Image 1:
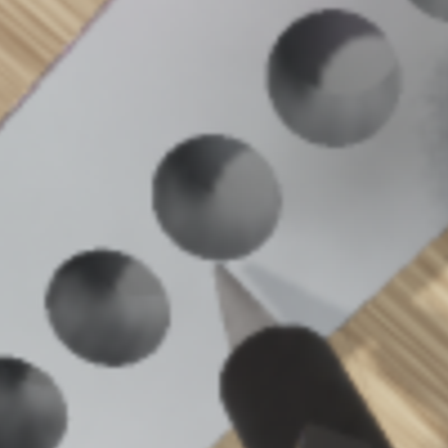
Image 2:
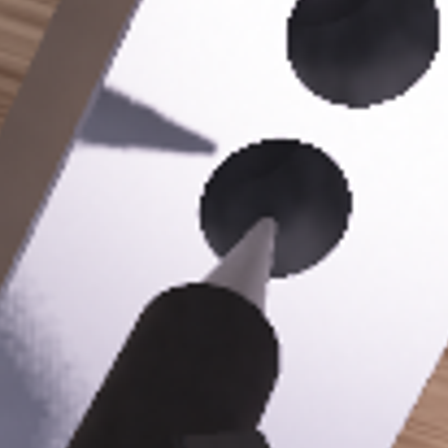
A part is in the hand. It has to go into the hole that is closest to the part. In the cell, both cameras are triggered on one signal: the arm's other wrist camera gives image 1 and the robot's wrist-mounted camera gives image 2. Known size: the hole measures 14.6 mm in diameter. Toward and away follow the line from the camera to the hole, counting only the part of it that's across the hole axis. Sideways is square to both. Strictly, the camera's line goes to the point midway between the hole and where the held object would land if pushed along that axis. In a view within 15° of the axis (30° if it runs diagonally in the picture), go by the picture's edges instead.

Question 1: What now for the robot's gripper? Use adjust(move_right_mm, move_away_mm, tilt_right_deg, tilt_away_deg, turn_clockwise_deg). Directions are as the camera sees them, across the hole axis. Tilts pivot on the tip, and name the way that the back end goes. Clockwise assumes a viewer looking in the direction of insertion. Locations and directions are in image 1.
adjust(-2.7, -3.6, -21, 1, 0)
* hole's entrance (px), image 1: (216, 199)
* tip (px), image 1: (219, 270)
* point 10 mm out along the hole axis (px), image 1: (205, 228)
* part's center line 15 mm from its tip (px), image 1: (255, 337)
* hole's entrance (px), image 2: (275, 209)
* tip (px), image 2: (267, 225)
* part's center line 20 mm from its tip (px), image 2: (217, 329)
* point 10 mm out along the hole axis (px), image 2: (294, 255)
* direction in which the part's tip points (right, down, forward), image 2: [0.30, -0.34, 0.89]
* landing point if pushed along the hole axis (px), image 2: (247, 175)
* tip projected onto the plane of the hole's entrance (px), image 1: (229, 236)

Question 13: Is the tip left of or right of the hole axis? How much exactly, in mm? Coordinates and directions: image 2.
1.3 mm left
